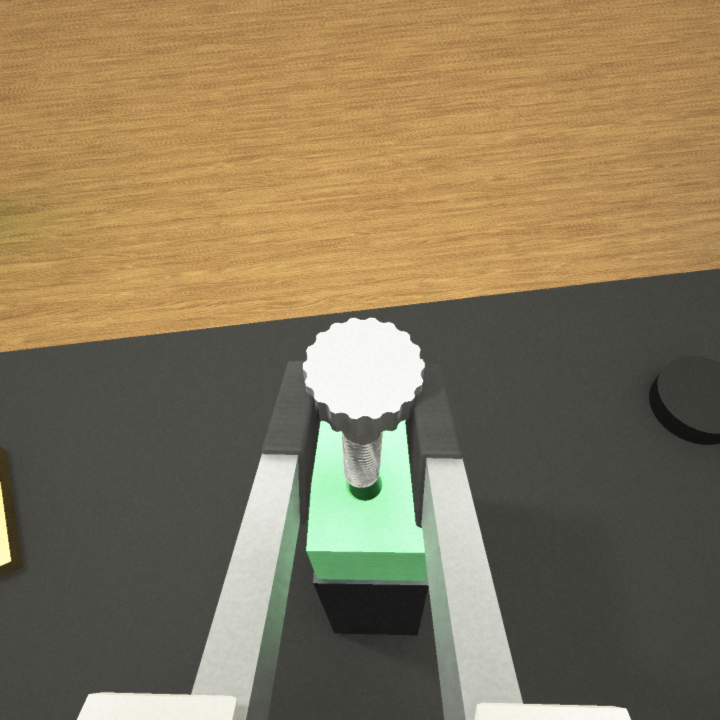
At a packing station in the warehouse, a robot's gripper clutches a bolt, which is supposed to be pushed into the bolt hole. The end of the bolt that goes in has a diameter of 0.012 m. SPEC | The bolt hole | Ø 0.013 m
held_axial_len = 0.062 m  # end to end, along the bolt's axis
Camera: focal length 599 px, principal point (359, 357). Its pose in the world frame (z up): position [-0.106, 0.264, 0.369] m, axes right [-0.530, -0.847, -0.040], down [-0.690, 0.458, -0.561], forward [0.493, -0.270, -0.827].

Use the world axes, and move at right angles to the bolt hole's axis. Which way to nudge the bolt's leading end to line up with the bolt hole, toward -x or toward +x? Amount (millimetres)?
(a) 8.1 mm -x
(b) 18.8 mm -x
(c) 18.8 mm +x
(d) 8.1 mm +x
d
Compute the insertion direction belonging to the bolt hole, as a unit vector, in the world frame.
[0.00, 0.00, -1.00]
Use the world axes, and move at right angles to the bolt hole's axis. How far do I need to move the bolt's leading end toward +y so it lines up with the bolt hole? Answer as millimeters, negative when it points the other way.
-5.3
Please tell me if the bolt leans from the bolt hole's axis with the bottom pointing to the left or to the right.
left
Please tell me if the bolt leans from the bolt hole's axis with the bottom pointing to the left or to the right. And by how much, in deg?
3 degrees left
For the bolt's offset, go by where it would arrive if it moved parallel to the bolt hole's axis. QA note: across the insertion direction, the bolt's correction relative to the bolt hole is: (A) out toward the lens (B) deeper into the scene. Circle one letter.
B
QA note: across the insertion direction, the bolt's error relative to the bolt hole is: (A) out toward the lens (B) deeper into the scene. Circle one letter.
A
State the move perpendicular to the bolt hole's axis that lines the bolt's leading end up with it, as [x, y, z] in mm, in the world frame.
[8.1, -5.3, 0.0]
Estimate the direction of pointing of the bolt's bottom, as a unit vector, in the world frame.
[0.03, 0.04, -1.00]
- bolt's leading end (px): (361, 471)
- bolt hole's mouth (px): (365, 483)
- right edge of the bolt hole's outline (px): (382, 481)
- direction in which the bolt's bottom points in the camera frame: [-0.01, 0.56, 0.83]
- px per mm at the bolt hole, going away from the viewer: 2.5
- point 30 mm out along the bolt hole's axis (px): (362, 449)
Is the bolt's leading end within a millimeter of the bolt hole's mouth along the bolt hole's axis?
no
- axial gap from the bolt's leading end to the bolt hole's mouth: 34.1 mm
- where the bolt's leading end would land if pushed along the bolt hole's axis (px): (364, 508)
